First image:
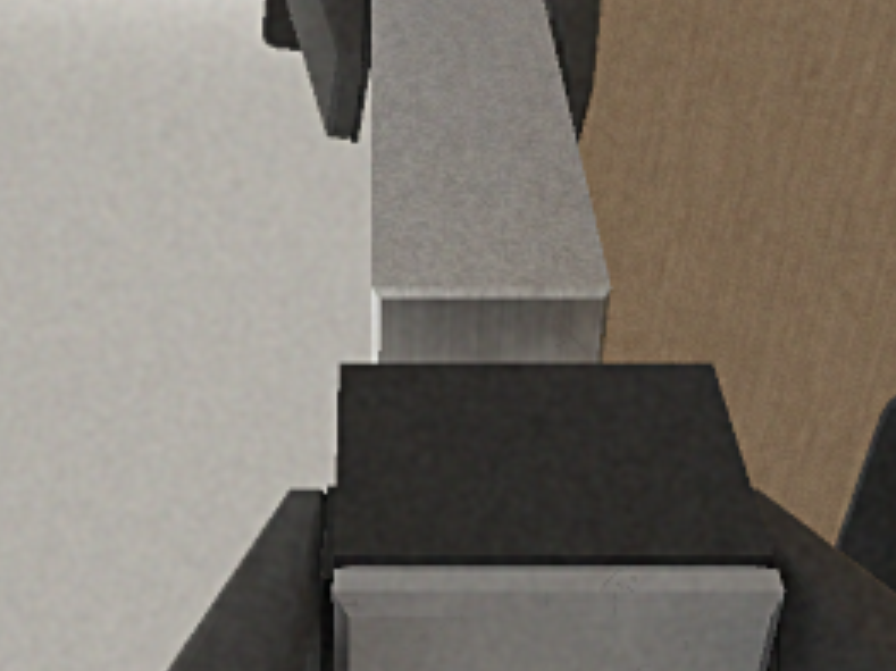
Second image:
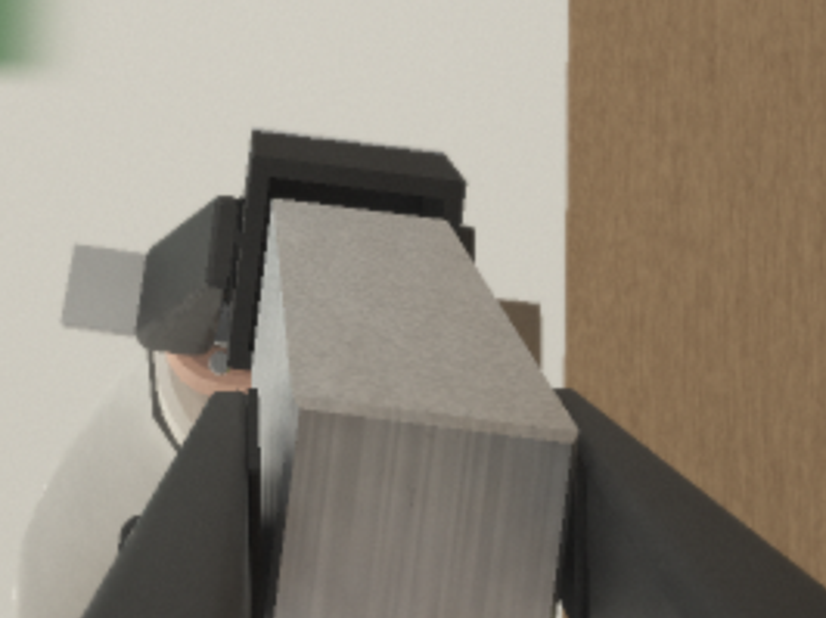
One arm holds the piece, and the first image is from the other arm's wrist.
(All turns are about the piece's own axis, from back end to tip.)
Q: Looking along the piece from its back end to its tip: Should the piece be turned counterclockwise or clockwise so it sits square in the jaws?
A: Counterclockwise
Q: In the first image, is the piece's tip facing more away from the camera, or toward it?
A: Toward
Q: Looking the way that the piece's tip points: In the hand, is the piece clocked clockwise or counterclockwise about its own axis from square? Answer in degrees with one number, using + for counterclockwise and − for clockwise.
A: -7.8
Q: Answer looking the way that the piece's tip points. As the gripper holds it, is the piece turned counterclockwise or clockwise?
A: Clockwise
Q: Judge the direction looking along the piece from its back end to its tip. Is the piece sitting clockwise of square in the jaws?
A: Yes
